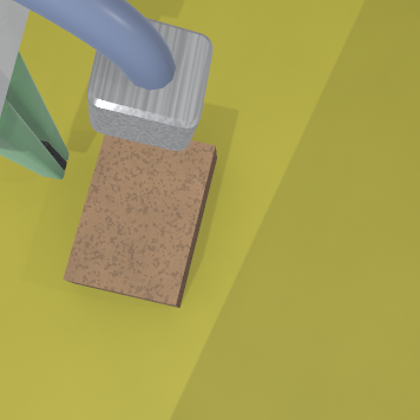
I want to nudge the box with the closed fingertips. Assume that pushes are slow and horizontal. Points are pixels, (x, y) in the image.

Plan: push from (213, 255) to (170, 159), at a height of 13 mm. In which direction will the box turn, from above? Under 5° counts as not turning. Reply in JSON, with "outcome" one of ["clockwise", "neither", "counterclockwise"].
{"outcome": "counterclockwise"}
